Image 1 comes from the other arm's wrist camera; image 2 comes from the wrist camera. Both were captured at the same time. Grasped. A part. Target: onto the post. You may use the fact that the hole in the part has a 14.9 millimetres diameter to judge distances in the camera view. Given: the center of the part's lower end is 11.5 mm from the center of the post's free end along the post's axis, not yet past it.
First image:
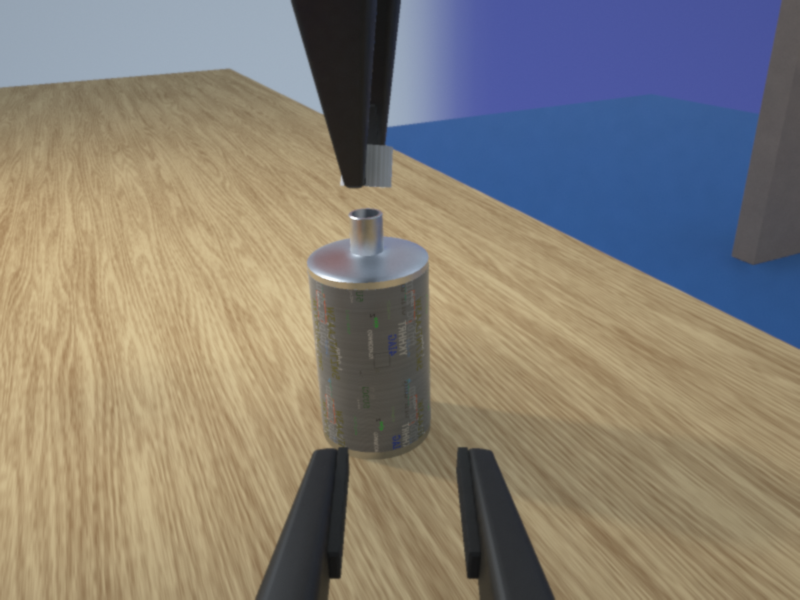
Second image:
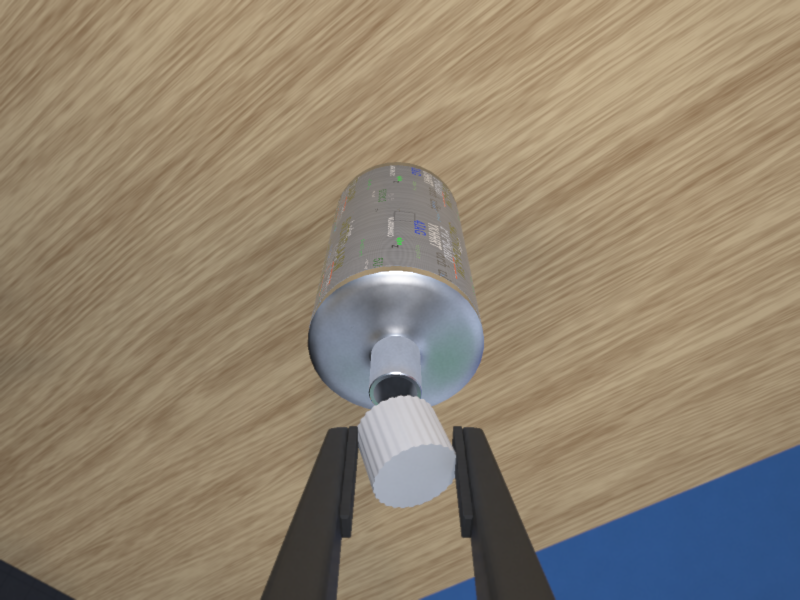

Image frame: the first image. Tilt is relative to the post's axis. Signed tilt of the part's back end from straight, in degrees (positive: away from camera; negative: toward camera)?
+17°
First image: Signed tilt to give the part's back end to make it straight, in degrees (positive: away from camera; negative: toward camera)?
-17°
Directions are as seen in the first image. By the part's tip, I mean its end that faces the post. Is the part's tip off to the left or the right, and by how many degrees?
The left, 5°
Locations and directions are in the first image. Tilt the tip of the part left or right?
Right
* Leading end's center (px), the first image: [366, 186]
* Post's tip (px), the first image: [365, 213]
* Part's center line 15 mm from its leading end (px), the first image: [367, 149]
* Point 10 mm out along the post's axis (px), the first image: [364, 190]
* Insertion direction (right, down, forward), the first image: [0.03, 0.90, 0.43]
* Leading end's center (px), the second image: [396, 427]
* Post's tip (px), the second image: [395, 393]
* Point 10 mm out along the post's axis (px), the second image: [395, 420]
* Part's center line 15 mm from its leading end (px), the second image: [415, 473]
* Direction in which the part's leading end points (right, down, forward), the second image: [-0.30, -0.53, 0.80]
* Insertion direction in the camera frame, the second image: [0.00, -0.54, 0.84]
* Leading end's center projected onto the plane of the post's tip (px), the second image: [396, 396]
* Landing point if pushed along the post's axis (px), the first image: [367, 213]
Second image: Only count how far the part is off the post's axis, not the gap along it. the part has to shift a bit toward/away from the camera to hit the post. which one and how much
toward, 0.8 mm
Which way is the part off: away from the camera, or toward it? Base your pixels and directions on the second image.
away
